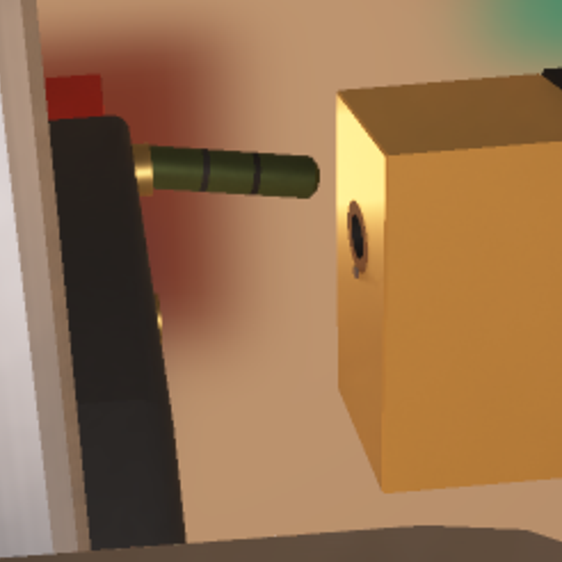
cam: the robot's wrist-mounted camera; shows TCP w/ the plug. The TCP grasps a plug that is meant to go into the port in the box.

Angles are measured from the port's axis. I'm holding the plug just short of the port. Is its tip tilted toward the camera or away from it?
Away from the camera.

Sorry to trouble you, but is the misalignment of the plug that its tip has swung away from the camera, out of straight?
Yes

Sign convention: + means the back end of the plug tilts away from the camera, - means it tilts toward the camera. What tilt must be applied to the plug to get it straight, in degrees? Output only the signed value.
+5

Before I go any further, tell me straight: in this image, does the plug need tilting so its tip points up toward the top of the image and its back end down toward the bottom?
Yes

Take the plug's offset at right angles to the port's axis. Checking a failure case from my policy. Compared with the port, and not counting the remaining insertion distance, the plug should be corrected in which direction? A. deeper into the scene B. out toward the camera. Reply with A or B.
A

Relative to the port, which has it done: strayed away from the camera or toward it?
toward

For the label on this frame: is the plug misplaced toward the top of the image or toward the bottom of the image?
Top
